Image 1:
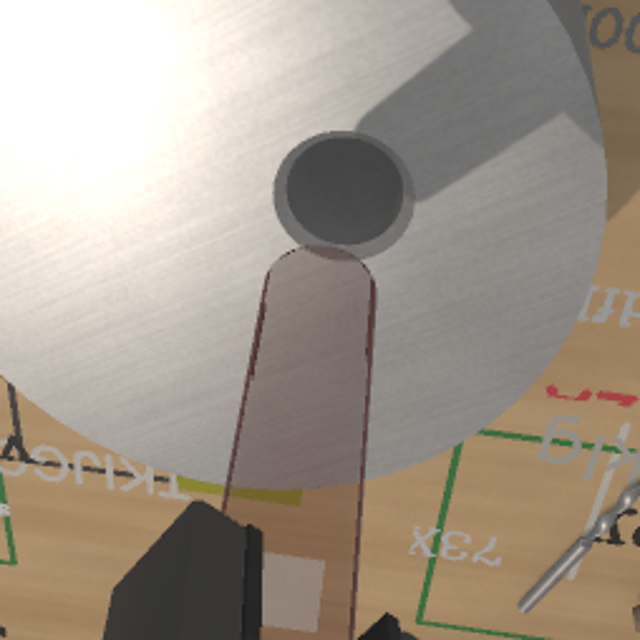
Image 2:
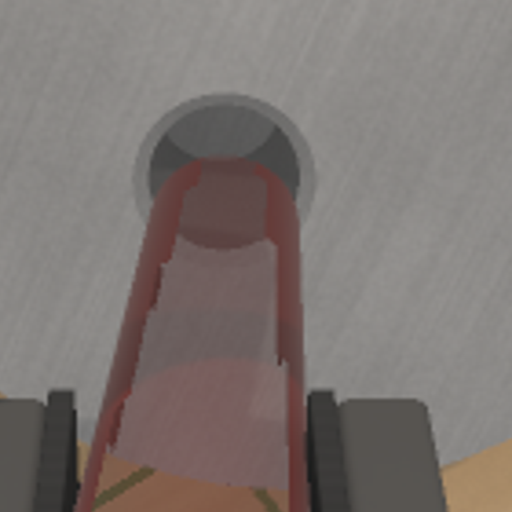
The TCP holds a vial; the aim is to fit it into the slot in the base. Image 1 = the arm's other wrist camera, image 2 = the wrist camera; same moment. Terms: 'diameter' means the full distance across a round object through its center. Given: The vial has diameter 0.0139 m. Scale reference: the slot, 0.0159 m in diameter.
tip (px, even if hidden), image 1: [320, 289]
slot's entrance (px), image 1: [343, 198]
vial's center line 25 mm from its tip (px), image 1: [302, 425]
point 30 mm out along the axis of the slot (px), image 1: [317, 328]
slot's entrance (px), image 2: [224, 182]
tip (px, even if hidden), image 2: [224, 224]
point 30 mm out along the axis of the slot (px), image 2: [231, 283]
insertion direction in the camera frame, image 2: [0.00, -0.36, 0.93]
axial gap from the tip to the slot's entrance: 19.5 mm
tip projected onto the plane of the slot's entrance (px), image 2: [220, 165]
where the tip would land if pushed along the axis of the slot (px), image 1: [336, 209]
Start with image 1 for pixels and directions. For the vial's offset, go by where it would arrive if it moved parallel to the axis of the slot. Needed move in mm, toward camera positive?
1.8 mm
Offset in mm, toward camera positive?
-1.8 mm
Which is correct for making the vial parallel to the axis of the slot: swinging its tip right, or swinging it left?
right
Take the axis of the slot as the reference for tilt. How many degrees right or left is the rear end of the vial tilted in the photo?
2.5° right.
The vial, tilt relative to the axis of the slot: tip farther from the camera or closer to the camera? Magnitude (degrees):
1.6° closer
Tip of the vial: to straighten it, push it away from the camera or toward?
Away
